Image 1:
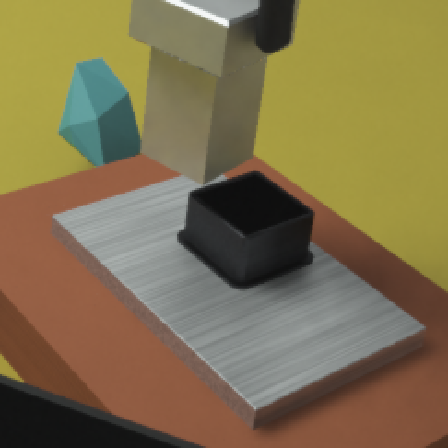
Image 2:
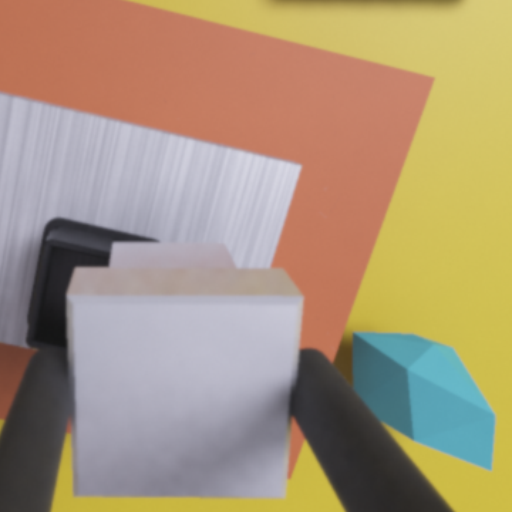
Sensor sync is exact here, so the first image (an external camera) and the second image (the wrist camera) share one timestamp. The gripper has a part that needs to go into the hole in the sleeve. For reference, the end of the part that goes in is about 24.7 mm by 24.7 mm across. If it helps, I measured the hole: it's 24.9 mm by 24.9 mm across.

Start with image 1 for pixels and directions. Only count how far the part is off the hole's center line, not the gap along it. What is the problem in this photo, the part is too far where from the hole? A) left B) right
A

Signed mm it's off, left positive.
19 mm

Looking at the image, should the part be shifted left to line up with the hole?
No

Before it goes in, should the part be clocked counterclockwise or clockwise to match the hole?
clockwise

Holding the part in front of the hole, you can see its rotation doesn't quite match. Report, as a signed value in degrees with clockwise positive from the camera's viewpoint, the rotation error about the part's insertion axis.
-13 degrees

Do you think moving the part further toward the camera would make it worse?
No

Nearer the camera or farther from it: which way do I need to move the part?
Nearer the camera.

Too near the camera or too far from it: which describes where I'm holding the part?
Too far from it.
